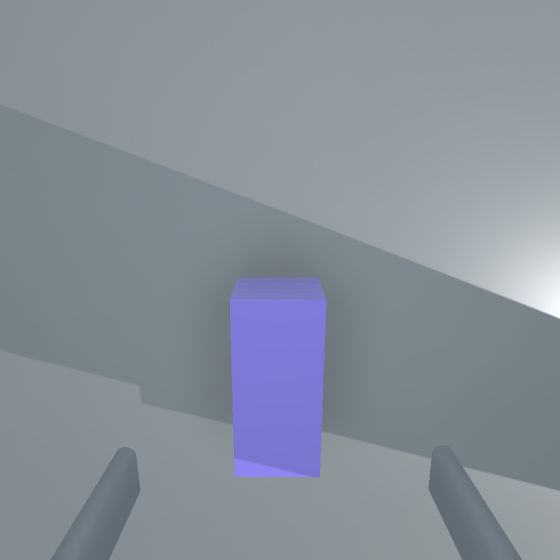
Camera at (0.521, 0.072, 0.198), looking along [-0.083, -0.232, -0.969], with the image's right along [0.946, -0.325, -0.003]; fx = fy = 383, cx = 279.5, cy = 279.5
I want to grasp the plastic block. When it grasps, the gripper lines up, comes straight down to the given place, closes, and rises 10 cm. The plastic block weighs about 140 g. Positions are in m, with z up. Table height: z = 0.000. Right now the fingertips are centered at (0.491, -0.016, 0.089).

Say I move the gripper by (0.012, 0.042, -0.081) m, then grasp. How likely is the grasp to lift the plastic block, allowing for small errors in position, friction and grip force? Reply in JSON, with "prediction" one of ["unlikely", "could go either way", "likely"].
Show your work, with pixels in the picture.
Open fingertips: (183, 283) and (372, 281)
Their height above the table: 0.008 m
Way in: clear.
The fingers overlap it by 0.032 m from their tips.
Width at the pads: 0.041 m
Once gripped, the pads press on it head-on.
Weight: about 140 g
Center of mass: (277, 373), 0.043 m horizontally from the middle of where it's gripped
The pads can hold that.
Answer: {"prediction": "likely"}

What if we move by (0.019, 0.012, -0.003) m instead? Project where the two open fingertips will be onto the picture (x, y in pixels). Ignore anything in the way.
(180, 418) and (471, 416)

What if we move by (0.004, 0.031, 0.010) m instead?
(96, 402) and (428, 400)

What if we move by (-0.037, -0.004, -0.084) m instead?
(136, 384) and (310, 382)

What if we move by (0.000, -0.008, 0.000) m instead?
(149, 487) and (433, 486)

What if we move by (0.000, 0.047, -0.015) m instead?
(99, 329) and (380, 327)

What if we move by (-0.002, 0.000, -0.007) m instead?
(142, 457) and (416, 455)
